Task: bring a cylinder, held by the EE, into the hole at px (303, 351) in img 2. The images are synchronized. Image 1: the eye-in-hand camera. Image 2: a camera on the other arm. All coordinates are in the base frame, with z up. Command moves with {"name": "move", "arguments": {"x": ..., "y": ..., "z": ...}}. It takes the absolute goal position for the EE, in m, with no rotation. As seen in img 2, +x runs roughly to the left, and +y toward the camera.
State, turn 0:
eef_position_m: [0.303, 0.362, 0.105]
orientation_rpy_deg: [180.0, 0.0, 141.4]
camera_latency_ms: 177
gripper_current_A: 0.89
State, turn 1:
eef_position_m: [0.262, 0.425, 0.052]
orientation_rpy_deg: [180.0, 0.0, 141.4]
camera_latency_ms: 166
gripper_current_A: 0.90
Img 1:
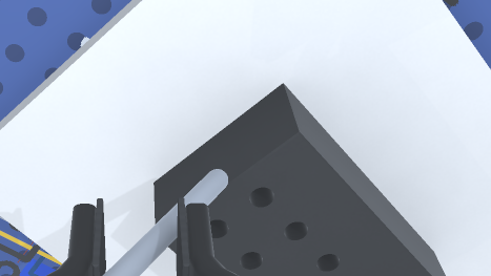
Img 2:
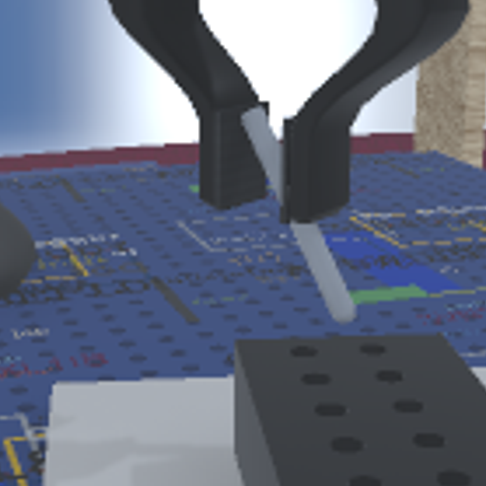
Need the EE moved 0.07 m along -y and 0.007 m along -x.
{"name": "move", "arguments": {"x": 0.255, "y": 0.355, "z": 0.052}}
